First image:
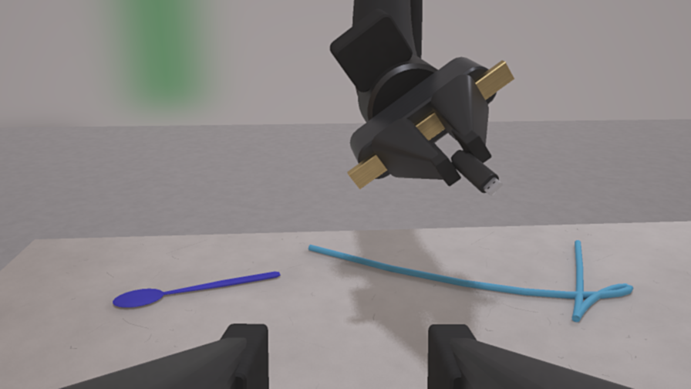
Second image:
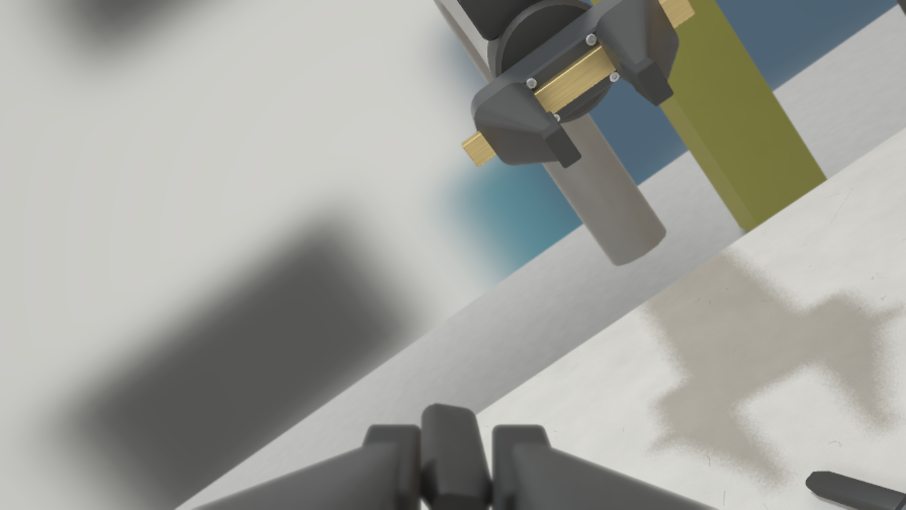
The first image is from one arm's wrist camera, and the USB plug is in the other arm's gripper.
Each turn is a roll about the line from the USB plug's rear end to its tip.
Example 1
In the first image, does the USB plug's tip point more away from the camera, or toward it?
Toward
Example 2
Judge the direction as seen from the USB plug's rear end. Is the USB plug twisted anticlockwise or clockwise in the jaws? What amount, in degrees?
Clockwise, 10.2°
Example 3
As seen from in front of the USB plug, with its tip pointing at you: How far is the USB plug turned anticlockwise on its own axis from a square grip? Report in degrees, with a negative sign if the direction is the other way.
10.2
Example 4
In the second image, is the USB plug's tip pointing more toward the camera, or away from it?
Away
